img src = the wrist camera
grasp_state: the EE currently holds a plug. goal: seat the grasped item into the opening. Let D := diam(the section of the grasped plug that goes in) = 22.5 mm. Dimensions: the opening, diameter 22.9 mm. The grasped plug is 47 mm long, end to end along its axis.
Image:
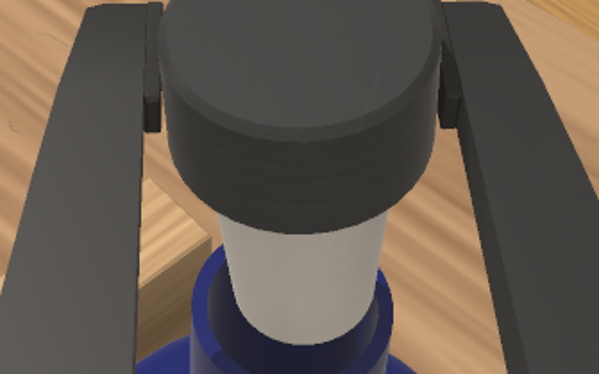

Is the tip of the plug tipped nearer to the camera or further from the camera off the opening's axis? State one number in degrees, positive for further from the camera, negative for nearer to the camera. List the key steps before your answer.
If it were straight, the plug would be seen about 36° from end-on
It's seen about 35° from end-on
Its rear end leans 36 - 35 = 1° nearer to the camera, so its tip points further from the camera
Final answer: 1

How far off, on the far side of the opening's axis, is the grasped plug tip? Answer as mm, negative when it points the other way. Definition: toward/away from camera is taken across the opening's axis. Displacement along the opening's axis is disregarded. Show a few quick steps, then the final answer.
Tip at (303, 281), opening at (292, 304)
Gap along the axis ≈ 4.9 mm
Pushed straight in, it lands at (301, 303)
Its miss has a component of 2.2 px further from the camera
Scale that way ≈ 6.53 px/mm
Offset = 2.2 / 6.53 = 0.3 mm
Final answer: 0.3

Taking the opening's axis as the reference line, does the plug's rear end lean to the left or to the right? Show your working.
Tip at (303, 281)
30 mm back along its center line: (301, 126)
If it were straight, that would be at (317, 125)
The difference has a component of 16.6 px to the left
At about 8.48 px/mm, that's 16.6 / 8.48 = 2.0 mm
Its rear end leans asin(2.0 / 30) = 4° that way, so its tip points to the right
Final answer: left

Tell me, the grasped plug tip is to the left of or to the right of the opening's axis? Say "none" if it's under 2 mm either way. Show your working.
Tip at (303, 281), opening at (292, 304)
Gap along the axis ≈ 4.9 mm
Pushed straight in, it lands at (301, 303)
Its miss has a component of 9.1 px to the right
Scale that way ≈ 7.49 px/mm
Offset = 9.1 / 7.49 = 1.2 mm
Final answer: none
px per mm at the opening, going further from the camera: 6.5
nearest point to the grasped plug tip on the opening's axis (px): (294, 282)
